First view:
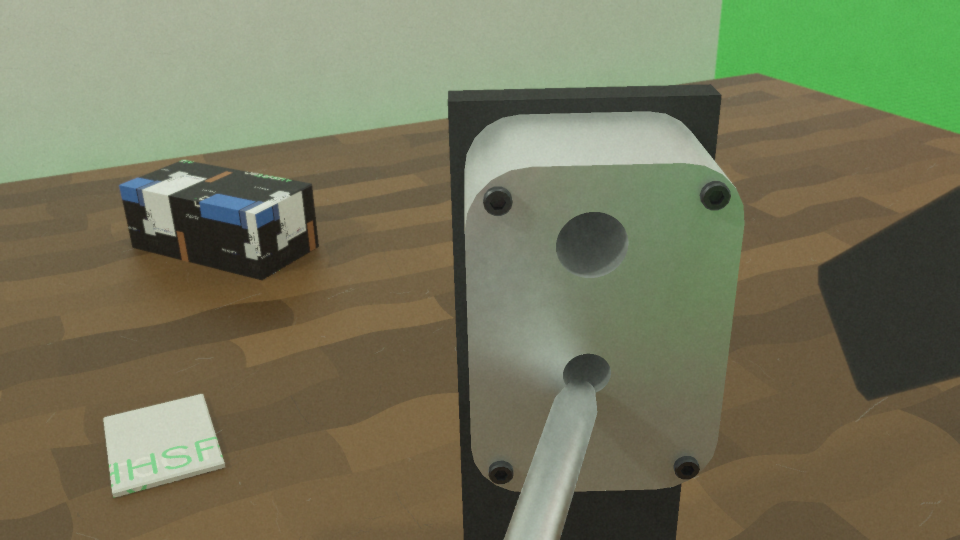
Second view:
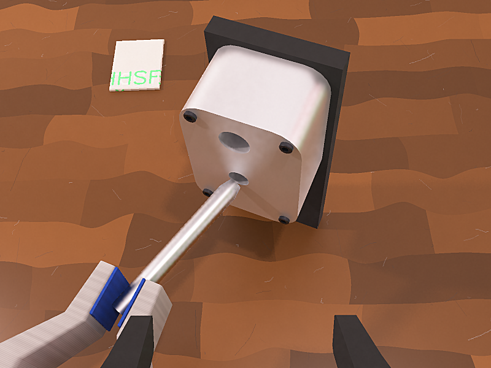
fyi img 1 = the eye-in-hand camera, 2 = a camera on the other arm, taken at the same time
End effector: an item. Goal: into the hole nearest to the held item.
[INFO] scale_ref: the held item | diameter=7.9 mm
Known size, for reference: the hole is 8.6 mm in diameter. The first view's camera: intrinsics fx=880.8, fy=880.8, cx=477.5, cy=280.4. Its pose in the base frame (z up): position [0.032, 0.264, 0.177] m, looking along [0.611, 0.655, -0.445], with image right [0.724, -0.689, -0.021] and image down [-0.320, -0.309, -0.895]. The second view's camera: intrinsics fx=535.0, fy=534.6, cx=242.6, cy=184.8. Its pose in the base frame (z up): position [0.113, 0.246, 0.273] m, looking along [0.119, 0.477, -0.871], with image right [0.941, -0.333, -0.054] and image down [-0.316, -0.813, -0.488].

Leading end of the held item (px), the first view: [580, 390]
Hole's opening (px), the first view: [586, 374]
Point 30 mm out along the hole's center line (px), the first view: [612, 483]
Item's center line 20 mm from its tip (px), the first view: [554, 470]
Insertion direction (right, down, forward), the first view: [-0.01, -0.44, 0.90]
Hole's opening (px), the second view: [238, 178]
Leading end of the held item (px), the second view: [235, 183]
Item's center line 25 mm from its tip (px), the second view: [192, 230]
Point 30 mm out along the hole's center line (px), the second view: [206, 244]
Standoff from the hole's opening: 1.1 mm
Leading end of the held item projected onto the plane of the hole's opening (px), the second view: [236, 181]
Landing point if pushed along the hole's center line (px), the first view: [580, 387]
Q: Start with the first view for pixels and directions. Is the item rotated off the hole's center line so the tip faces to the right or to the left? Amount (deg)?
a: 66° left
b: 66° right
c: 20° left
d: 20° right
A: d
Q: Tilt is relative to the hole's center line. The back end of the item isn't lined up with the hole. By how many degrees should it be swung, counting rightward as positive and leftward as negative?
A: +20°
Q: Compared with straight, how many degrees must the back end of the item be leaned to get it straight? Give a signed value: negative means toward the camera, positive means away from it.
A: -4°
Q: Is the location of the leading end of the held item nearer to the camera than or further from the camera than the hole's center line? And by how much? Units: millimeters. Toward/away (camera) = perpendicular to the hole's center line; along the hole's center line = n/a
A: 2.5 mm further
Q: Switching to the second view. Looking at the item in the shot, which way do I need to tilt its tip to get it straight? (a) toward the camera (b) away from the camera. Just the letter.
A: b
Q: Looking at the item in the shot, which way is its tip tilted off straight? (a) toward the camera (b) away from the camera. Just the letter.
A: a
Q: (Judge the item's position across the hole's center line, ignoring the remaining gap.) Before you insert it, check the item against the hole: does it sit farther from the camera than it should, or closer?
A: Farther
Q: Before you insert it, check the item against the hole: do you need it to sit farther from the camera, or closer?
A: Closer
